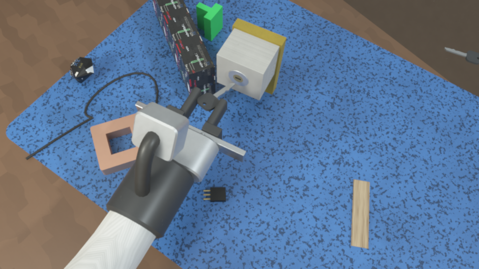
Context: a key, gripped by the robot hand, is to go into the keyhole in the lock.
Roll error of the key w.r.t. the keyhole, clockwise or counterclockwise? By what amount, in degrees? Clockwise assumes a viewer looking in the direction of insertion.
Can't tell exactly from this view: probably between 49 degrees clockwise and 25 degrees counterclockwise. A closer look or another angle would help.
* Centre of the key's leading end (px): x=234, y=84
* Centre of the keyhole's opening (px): x=238, y=78
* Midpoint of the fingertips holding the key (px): x=210, y=97
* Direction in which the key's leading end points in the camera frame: [0.66, -0.52, 0.55]
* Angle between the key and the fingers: 22 degrees
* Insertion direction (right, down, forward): [0.44, -0.79, 0.43]
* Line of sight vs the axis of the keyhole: 58 degrees
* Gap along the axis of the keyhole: 10.1 mm
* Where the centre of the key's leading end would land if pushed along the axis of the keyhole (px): x=238, y=77
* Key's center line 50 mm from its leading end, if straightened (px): x=213, y=117
